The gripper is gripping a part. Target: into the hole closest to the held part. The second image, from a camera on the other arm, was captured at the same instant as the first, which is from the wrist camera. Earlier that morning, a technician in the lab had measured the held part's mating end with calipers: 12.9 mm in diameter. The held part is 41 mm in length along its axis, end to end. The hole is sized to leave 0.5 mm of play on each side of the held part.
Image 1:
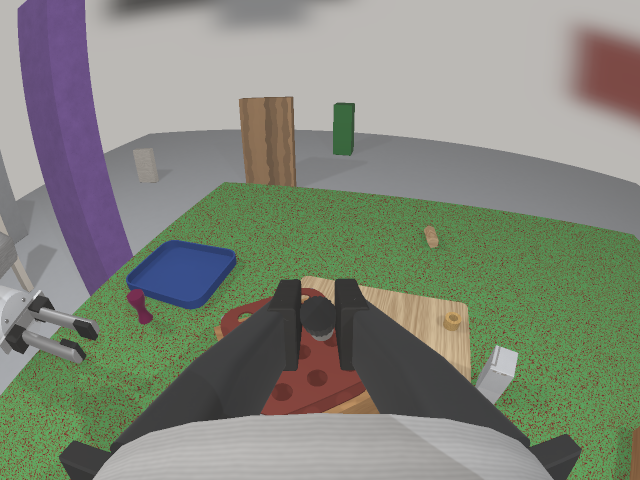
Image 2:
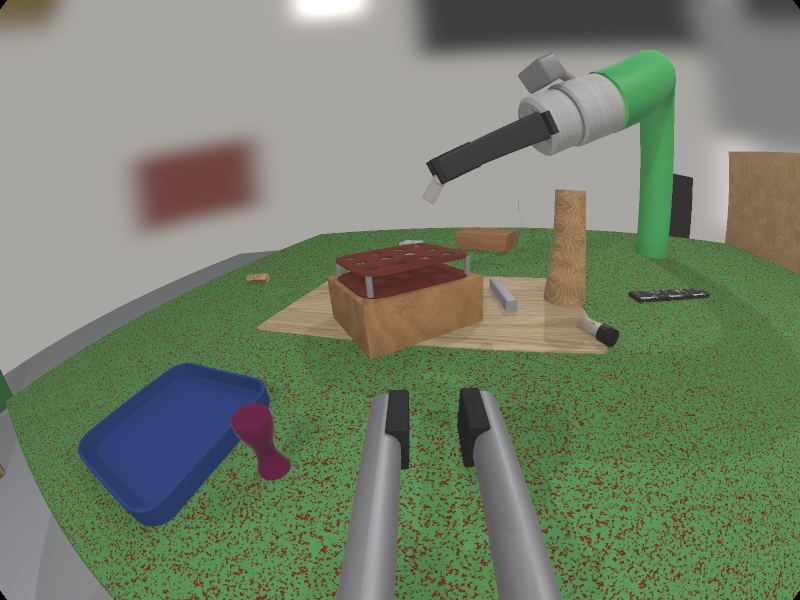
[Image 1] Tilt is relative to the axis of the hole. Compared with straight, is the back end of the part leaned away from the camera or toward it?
Toward the camera
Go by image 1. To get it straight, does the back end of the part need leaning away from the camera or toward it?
Away from the camera
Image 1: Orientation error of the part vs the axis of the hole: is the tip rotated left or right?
right
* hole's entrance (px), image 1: (317, 377)
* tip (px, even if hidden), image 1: (321, 330)
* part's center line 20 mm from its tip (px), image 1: (319, 322)
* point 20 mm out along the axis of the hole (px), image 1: (316, 360)
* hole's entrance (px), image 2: (431, 249)
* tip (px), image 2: (427, 201)
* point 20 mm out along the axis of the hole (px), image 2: (430, 229)
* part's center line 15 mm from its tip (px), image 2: (435, 187)
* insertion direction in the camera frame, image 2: [0.07, 0.93, 0.35]
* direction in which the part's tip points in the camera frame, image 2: [-0.46, 0.82, 0.35]
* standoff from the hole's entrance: 47.7 mm
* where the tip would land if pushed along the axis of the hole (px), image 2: (430, 248)
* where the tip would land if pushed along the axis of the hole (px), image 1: (321, 377)
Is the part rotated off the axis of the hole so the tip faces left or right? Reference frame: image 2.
left
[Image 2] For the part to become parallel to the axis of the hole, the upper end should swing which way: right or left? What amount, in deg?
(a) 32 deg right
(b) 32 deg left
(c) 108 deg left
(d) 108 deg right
b
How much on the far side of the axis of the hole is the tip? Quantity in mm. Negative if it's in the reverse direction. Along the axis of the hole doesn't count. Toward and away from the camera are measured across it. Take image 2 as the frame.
+3.0
